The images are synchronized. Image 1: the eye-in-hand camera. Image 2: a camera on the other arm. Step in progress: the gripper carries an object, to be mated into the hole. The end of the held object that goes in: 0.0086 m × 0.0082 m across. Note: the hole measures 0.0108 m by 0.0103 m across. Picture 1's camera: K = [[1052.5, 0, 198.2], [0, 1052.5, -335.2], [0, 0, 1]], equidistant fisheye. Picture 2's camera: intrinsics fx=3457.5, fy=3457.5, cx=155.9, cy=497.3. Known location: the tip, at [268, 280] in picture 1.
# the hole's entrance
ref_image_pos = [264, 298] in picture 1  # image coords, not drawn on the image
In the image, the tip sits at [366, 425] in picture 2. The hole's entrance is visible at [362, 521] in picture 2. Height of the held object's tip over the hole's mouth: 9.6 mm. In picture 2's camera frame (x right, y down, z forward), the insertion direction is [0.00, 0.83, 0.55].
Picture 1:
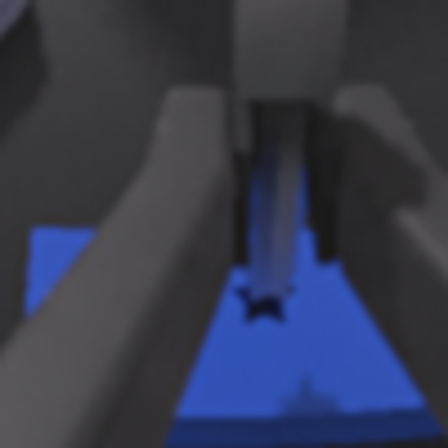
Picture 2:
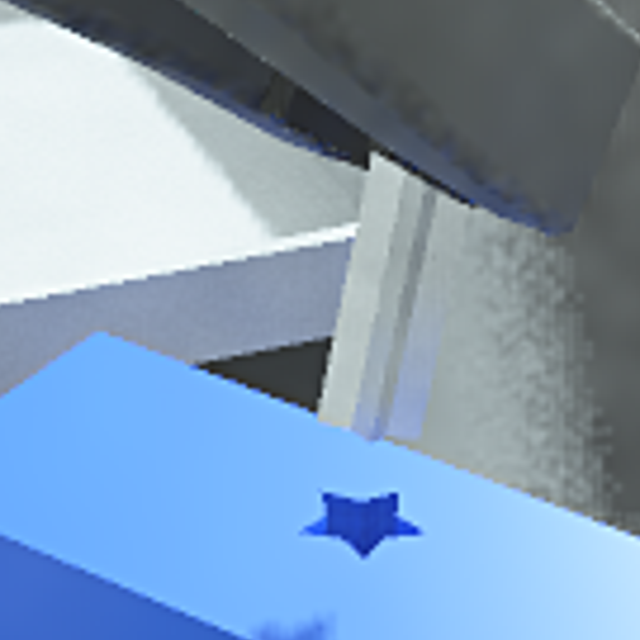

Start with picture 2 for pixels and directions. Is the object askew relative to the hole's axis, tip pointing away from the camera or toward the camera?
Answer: Toward
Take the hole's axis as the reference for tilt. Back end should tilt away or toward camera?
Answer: toward
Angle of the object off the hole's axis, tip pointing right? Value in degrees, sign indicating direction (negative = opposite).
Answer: -9
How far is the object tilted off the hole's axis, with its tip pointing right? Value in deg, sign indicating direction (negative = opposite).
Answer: -9
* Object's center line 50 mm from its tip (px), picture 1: [285, 42]
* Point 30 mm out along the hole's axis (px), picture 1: [275, 236]
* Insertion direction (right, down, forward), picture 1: [0.00, 0.77, 0.63]
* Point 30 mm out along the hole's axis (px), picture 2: [374, 208]
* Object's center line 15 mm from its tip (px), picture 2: [403, 253]
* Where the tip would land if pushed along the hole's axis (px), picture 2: [363, 521]
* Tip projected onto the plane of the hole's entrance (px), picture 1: [264, 298]
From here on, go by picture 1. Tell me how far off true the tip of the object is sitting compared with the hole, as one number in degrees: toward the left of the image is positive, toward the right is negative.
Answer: -3°
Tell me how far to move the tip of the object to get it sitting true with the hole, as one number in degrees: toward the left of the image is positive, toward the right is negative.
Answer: 3°
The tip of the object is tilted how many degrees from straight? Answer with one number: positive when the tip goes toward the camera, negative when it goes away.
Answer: +17°
